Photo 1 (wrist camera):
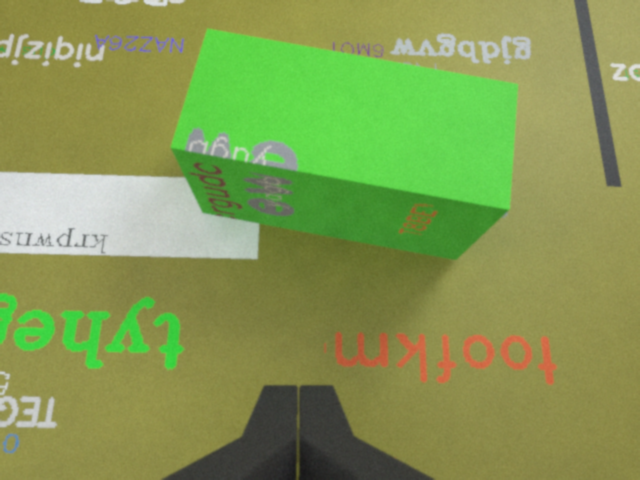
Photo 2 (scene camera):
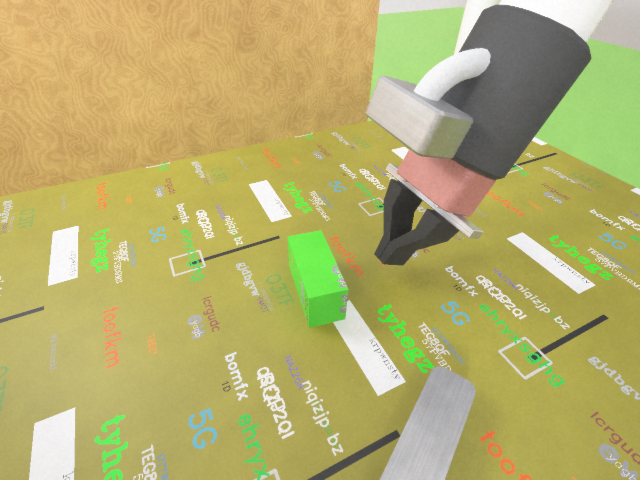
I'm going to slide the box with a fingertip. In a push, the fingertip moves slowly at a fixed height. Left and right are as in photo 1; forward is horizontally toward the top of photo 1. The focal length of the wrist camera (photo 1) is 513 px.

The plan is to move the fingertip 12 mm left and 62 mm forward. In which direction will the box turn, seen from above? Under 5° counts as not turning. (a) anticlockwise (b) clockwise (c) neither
b

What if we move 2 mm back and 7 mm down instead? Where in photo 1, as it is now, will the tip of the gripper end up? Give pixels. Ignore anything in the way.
(297, 454)
